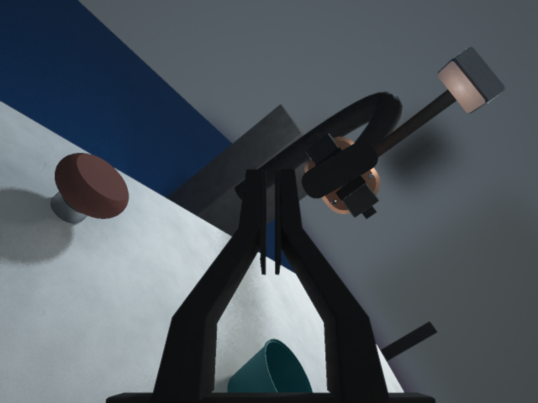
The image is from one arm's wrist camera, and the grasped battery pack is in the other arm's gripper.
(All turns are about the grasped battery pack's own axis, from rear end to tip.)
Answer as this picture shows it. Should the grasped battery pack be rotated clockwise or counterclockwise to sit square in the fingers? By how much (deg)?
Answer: 6° counterclockwise

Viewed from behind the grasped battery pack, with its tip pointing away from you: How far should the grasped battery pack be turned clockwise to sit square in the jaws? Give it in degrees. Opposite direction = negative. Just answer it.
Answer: 6

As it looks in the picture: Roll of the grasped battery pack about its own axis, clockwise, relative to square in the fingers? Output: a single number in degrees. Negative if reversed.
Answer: 6
